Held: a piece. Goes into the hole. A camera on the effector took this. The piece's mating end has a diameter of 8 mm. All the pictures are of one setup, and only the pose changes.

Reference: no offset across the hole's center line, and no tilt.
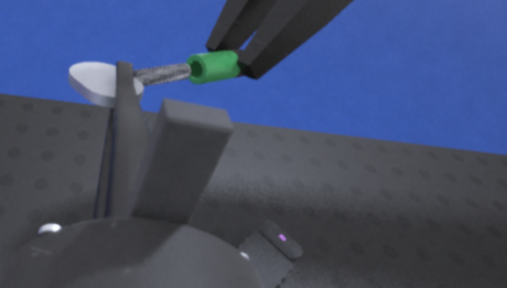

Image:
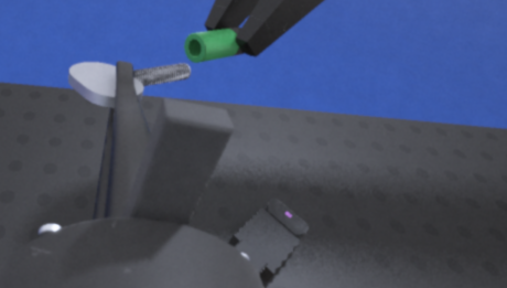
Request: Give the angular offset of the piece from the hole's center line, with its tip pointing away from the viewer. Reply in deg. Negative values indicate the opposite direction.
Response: 1

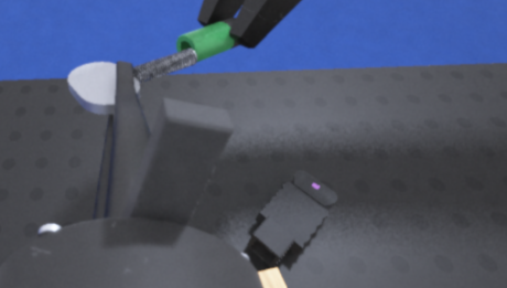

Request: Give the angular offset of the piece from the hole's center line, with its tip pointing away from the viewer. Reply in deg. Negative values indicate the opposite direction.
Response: -4
